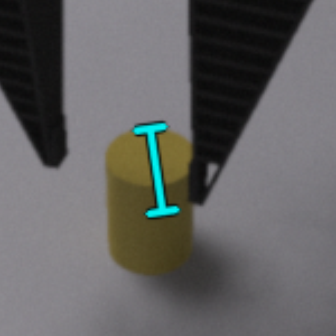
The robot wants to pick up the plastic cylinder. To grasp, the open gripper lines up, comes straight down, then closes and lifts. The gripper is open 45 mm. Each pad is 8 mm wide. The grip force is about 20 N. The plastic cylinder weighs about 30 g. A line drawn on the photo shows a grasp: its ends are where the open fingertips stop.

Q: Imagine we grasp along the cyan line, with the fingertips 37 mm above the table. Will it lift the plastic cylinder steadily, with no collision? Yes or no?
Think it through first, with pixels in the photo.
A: Open fingertips: (150, 128) and (162, 211)
Way in: clear.
The fingers overlap it by 6 mm from their tips.
Width at the pads: 30 mm
Once gripped, the pads press on it head-on.
Weight: about 30 g
Center of mass: (150, 202), 2 mm horizontally from the middle of where it's gripped
The pads can hold that.
Answer: Yes
